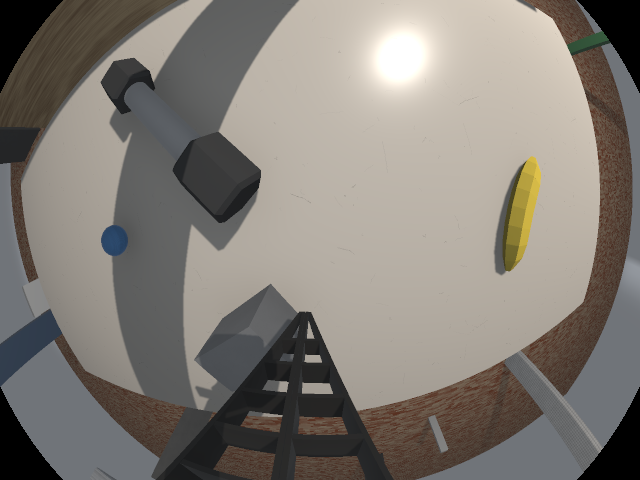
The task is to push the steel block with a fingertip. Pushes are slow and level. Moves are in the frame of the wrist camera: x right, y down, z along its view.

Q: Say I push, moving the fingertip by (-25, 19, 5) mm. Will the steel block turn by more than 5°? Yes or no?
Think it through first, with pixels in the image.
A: The push goes from (305, 315) to (268, 337).
In the image, it goes mostly left.
The center of mass is at (250, 338). Projected to the push's height, it's at (244, 351).
The push's line passes through the center of mass.
Pushing left, through the center of mass, slides it with almost no turn.
Answer: No

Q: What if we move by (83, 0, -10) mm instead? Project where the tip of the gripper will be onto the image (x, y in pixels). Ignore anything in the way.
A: (442, 313)

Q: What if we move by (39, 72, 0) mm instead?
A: (361, 403)

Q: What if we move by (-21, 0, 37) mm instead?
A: (281, 298)

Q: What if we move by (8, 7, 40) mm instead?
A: (319, 306)
